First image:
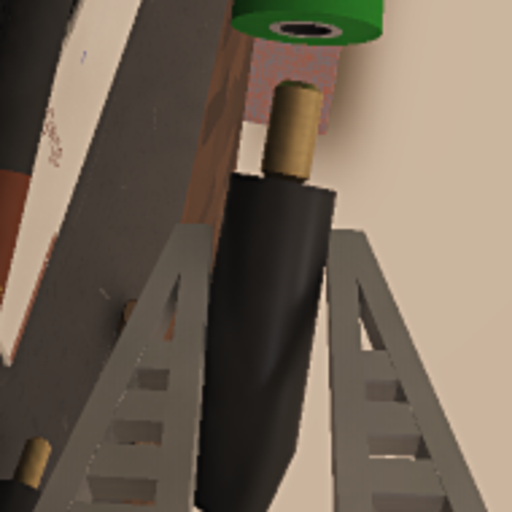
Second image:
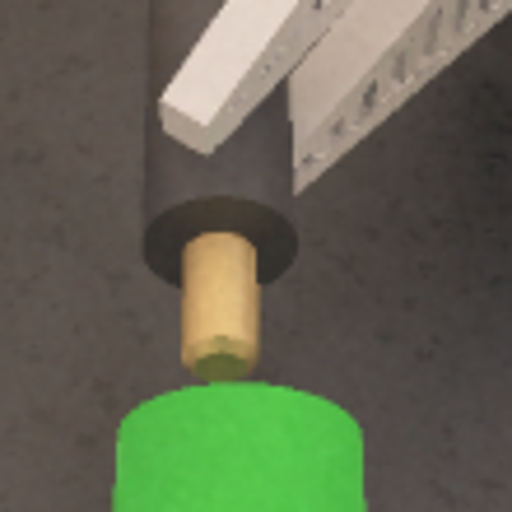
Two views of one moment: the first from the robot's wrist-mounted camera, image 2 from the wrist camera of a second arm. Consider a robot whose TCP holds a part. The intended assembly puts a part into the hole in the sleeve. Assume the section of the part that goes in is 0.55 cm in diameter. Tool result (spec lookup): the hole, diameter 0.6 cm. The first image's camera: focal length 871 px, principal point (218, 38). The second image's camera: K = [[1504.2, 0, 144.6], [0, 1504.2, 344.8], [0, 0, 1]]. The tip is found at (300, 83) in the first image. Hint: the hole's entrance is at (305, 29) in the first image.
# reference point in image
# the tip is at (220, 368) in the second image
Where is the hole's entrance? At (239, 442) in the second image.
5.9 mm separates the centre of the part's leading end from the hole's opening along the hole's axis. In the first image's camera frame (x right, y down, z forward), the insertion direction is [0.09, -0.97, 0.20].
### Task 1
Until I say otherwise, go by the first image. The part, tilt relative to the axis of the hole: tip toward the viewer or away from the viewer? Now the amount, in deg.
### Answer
Toward, 1°

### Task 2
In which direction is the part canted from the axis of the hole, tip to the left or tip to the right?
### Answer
Right

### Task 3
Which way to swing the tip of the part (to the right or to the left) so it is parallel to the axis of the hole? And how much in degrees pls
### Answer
Left, 5°

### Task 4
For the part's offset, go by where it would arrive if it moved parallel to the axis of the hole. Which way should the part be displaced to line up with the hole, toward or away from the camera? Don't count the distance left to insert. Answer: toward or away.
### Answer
toward

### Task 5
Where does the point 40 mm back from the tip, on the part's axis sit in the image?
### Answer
(236, 460)

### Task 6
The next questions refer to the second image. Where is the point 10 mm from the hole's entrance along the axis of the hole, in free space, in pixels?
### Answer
(240, 317)

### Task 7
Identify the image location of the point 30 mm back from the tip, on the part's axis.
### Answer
(217, 69)

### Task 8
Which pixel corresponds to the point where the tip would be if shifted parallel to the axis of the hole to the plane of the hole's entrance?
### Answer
(219, 442)

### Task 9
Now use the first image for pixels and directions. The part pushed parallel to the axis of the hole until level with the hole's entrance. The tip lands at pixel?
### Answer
(303, 32)
